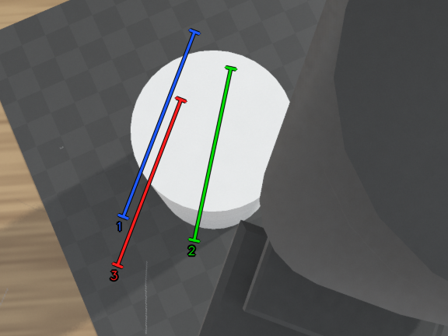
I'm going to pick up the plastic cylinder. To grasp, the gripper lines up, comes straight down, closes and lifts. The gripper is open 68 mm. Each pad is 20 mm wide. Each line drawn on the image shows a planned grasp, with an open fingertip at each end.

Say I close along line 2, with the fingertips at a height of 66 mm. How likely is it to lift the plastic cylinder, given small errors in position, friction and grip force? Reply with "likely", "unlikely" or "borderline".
likely
